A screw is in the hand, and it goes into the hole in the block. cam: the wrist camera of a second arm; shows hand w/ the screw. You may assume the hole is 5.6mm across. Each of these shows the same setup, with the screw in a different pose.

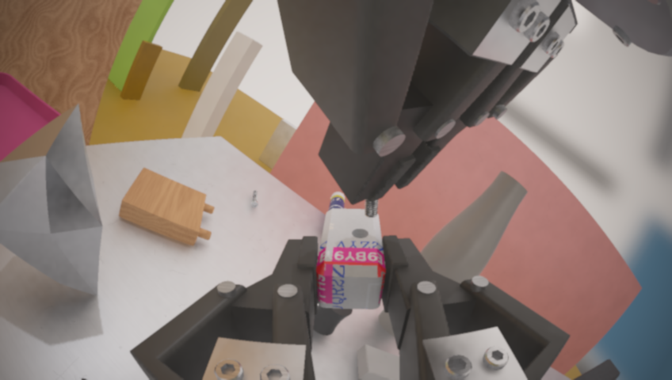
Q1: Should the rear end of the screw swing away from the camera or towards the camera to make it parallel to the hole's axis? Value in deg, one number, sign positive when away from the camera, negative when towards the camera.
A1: 1
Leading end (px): (370,214)
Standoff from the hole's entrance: 9 mm

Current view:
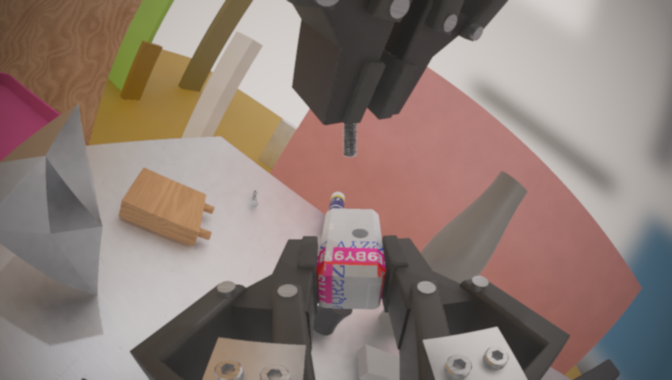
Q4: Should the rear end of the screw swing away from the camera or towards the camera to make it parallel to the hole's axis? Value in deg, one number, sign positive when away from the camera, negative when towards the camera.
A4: 0
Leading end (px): (349,155)
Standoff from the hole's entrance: 27 mm

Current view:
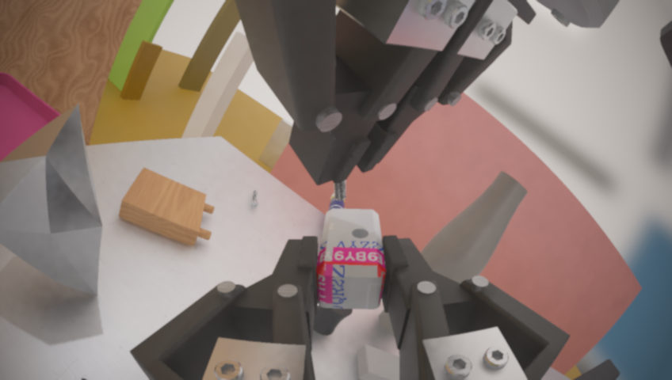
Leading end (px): (340,197)
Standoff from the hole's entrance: 10 mm

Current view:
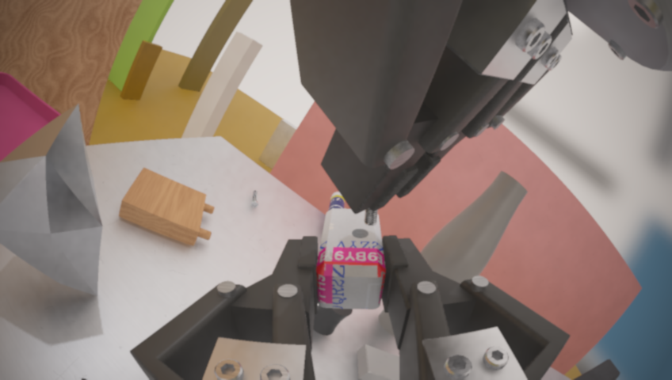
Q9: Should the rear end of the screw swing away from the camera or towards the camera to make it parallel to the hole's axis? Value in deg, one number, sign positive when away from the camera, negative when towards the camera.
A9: 1
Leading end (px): (370,222)
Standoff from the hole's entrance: 6 mm

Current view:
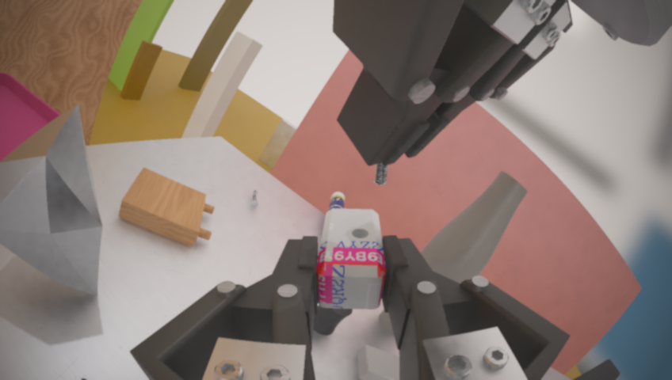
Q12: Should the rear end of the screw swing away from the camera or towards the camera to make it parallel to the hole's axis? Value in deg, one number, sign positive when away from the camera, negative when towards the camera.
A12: 1
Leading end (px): (380,182)
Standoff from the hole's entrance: 16 mm

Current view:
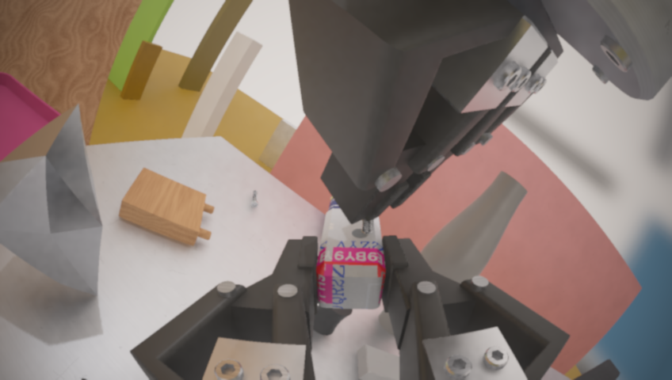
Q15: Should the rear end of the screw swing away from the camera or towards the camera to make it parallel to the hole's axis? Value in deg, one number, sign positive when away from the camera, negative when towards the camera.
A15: -1
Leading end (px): (367,231)
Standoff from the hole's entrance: 0 mm

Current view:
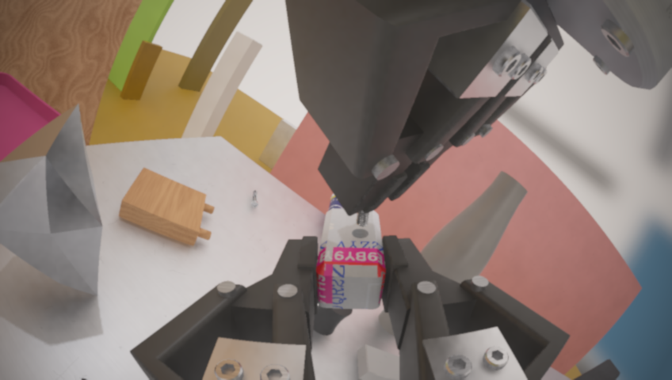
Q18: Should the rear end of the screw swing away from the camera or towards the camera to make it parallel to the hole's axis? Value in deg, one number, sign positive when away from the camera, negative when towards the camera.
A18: 1
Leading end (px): (361,223)
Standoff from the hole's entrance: 3 mm
